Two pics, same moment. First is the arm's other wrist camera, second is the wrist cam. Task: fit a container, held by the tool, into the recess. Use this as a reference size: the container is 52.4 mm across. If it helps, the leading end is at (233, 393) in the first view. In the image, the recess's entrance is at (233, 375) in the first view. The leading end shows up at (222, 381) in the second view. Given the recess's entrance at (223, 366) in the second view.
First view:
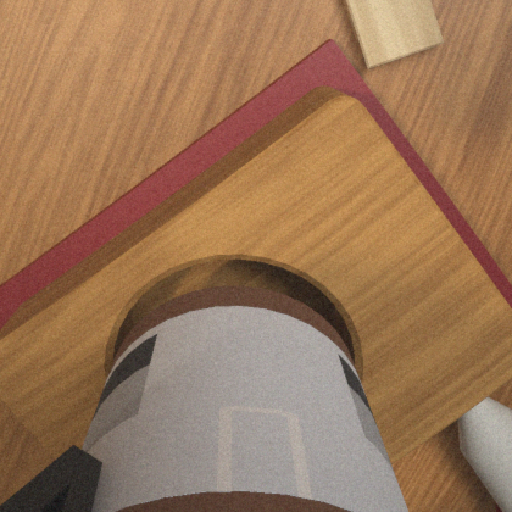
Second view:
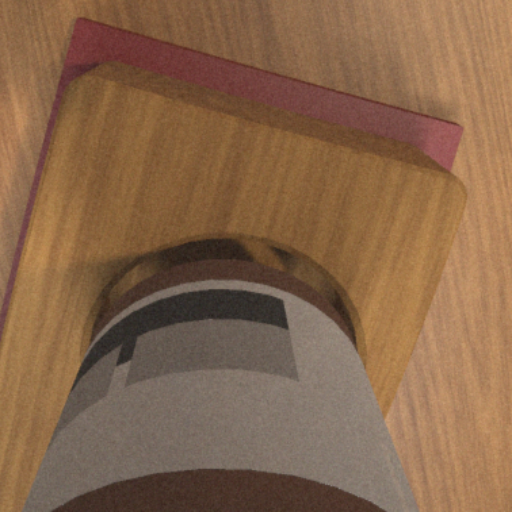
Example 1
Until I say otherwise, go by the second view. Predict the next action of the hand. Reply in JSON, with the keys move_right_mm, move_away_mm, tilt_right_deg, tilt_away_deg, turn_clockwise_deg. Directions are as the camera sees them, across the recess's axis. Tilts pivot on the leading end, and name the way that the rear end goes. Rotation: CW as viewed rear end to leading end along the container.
{"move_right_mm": 0.3, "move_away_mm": 0.6, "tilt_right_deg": 0, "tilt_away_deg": 0, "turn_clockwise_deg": 0}
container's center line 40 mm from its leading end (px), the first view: (233, 506)
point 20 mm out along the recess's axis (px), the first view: (233, 419)
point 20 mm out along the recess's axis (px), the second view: (224, 414)
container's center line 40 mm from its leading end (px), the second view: (220, 500)
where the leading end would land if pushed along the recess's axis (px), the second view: (221, 363)
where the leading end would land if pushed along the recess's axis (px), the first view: (233, 377)
